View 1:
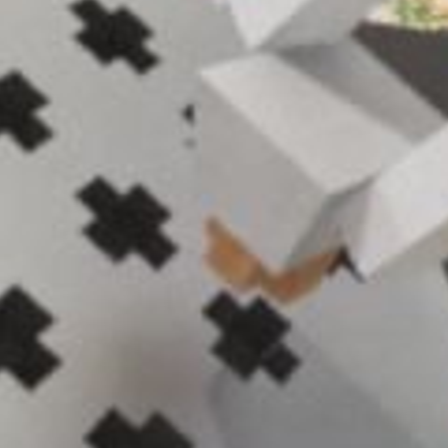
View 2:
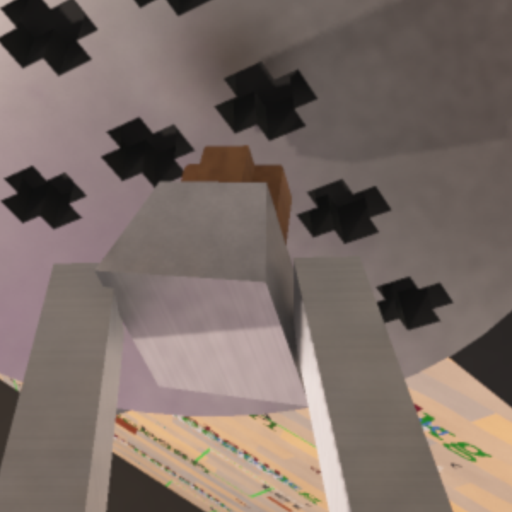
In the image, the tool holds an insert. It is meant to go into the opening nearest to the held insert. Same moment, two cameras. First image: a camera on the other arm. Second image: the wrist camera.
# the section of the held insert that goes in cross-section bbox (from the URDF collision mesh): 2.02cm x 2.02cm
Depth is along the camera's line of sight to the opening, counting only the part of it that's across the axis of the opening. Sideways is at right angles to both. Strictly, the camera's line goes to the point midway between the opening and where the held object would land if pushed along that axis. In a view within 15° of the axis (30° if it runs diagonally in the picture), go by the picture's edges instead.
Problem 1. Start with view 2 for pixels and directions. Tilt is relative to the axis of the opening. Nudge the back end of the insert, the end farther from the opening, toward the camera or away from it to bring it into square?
Toward the camera
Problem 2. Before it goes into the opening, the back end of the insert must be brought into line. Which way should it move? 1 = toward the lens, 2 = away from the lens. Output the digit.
1
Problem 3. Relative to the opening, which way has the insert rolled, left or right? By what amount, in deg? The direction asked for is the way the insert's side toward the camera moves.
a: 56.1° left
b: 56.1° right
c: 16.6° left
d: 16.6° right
d
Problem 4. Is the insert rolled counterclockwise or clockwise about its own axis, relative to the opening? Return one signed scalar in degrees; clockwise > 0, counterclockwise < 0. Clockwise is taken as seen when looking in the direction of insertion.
+16.6
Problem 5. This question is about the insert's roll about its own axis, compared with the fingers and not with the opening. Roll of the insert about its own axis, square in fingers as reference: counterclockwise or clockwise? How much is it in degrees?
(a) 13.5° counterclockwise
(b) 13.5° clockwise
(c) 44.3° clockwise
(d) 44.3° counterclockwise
a
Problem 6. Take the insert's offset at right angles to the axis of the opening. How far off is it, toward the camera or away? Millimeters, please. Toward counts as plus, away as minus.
-5.7 mm
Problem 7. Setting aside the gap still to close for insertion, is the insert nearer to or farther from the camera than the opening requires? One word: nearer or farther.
farther
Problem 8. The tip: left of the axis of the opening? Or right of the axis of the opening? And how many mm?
left, 6.6 mm
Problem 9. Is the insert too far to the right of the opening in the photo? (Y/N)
N
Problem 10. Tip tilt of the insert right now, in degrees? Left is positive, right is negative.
-11.3°
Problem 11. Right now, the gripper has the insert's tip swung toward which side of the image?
Right
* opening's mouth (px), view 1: (252, 337)
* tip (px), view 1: (259, 261)
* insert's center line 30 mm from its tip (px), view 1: (328, 124)
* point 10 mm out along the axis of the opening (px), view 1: (281, 308)
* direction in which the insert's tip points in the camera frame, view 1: [-0.36, 0.63, 0.69]
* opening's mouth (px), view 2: (265, 102)
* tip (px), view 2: (238, 178)
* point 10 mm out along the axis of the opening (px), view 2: (268, 134)
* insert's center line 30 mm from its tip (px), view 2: (209, 319)
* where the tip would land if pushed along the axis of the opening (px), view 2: (236, 124)
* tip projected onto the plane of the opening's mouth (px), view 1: (212, 312)
